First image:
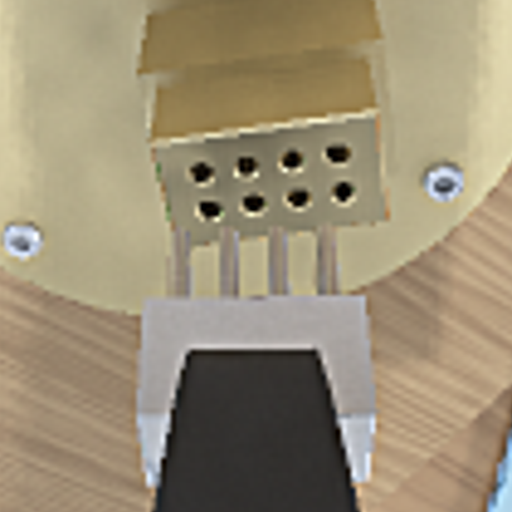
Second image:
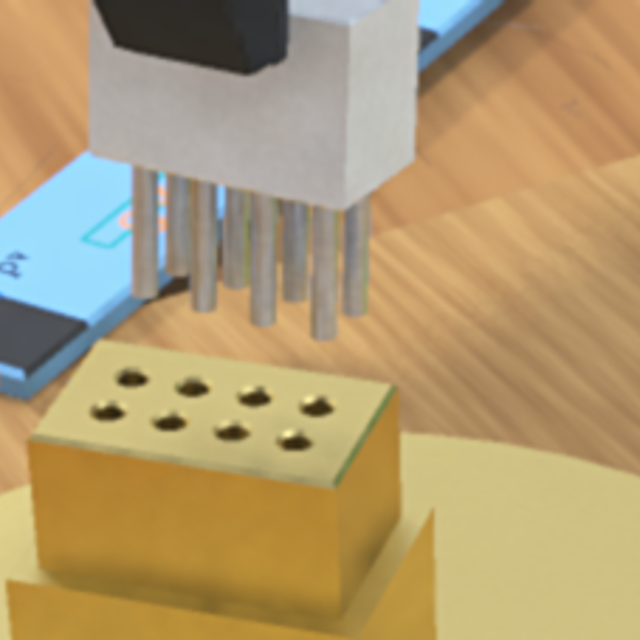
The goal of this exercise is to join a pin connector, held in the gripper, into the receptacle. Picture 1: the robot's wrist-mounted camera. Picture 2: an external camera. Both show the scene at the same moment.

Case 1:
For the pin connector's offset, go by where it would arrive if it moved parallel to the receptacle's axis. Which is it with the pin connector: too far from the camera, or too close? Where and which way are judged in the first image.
Too far from the camera, 2.3 mm.

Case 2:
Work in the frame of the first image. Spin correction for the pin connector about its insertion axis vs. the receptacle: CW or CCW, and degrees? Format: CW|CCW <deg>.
CCW 8

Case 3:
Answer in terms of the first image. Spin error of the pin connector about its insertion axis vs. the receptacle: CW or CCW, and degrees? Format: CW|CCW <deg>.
CW 8

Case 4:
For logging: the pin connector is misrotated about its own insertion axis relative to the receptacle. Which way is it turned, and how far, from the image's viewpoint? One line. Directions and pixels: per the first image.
clockwise 8 degrees

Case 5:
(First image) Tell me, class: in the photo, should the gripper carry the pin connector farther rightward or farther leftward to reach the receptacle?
It should carry it farther rightward.

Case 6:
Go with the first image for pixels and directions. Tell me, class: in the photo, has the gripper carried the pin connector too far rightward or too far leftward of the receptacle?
It has carried it too far leftward.

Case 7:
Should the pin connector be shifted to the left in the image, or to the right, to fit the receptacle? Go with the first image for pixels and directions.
It should be shifted to the right.

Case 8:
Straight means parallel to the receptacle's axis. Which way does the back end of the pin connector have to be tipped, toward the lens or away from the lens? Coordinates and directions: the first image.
Toward the lens
